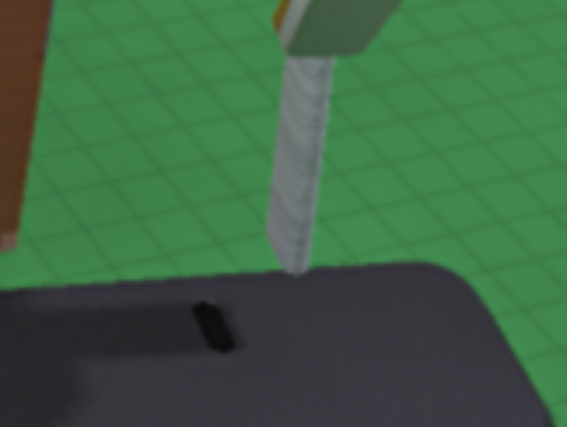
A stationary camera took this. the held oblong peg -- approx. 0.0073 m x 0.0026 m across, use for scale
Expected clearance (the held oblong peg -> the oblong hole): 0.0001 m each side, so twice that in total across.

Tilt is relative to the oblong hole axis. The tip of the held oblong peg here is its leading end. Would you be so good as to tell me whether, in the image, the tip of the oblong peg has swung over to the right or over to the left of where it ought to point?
It has swung 5° over to the right.
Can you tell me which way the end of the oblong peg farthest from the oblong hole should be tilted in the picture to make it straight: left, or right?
Right
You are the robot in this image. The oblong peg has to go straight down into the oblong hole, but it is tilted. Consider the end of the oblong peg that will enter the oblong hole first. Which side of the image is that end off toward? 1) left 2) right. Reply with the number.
2
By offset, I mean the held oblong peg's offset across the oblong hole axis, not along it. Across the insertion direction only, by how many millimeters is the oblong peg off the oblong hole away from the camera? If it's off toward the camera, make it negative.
+2 mm
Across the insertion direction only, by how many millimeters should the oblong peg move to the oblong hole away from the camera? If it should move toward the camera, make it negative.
-2 mm
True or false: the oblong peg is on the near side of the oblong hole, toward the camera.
False
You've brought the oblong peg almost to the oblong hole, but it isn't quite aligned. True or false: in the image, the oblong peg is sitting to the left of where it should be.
False
